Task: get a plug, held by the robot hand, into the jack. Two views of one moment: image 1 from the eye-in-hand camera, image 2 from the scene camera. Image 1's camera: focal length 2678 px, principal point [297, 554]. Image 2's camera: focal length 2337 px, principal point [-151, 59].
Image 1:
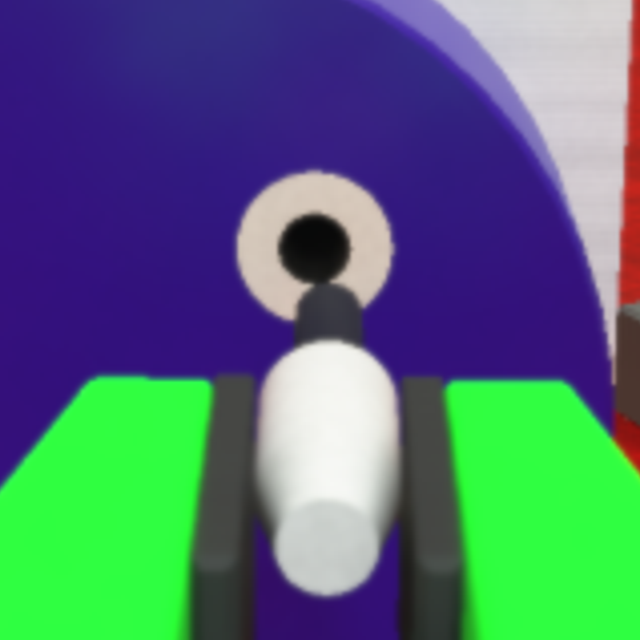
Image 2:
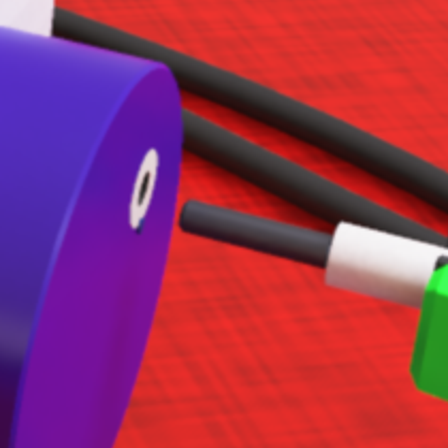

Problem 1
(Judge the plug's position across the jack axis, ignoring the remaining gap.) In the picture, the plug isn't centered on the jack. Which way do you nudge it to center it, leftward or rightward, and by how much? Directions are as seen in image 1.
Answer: Leftward, 0.9 mm
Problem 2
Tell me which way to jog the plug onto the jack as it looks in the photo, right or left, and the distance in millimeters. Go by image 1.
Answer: Left, 0.9 millimeters
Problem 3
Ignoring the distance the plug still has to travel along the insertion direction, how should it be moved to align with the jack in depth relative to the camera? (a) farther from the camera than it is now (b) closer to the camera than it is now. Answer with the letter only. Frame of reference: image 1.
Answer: b
